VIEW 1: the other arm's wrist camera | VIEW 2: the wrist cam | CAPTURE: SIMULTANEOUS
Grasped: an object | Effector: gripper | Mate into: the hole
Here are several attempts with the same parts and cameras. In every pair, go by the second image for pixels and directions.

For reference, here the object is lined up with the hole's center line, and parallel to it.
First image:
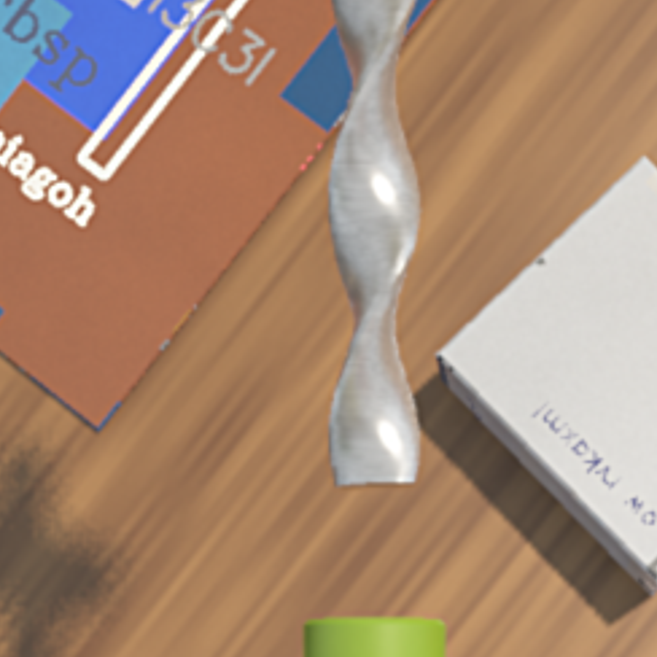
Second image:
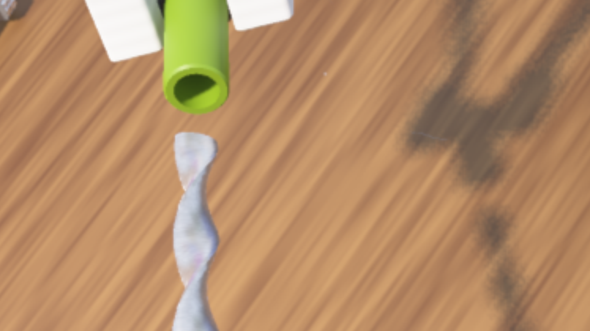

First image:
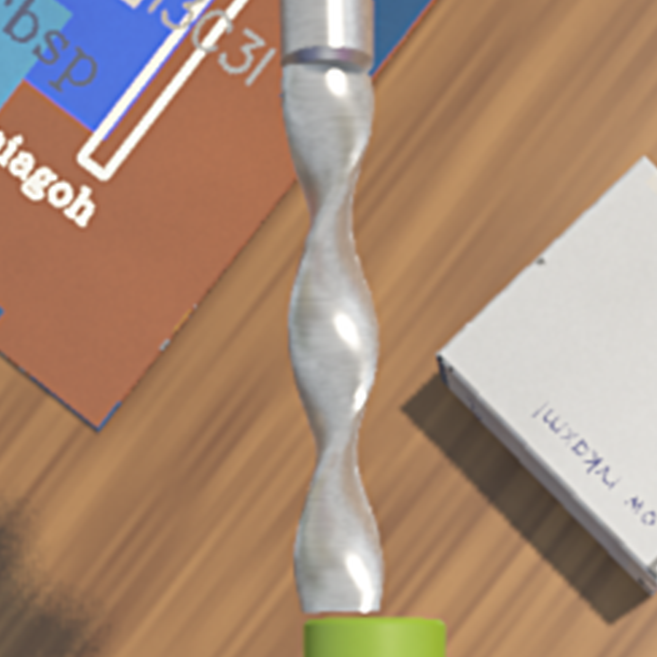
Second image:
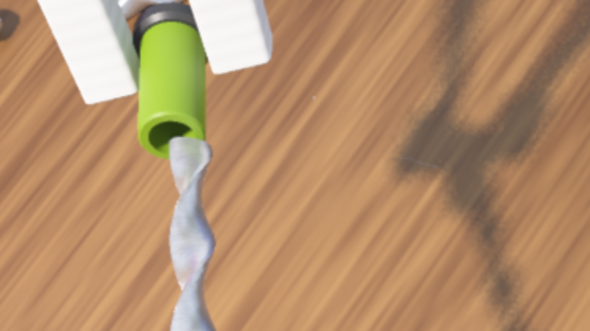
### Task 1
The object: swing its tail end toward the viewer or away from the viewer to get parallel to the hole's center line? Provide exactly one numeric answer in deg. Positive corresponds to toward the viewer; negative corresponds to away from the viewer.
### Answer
-1
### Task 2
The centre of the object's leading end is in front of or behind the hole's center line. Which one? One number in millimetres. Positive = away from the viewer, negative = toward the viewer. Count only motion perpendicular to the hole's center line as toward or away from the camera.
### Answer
0.8
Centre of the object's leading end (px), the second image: (191, 145)

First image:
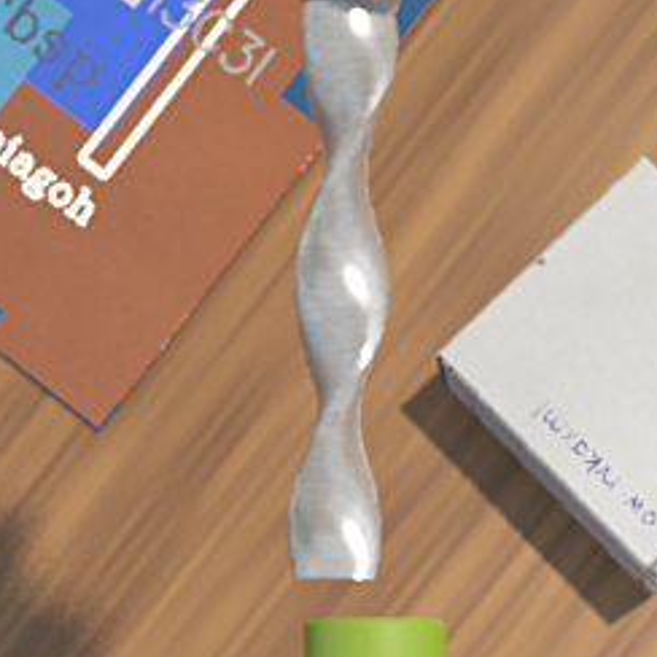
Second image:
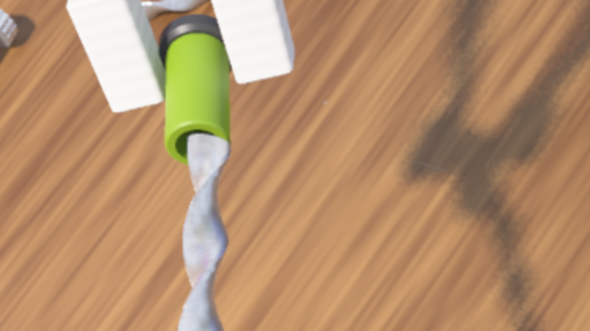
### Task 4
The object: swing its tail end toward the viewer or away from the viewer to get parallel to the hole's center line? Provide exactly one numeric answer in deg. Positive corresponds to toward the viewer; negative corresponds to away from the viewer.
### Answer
0
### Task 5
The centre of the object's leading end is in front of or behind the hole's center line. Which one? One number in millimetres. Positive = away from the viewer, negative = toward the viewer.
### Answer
-4.3
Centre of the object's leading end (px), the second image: (209, 142)
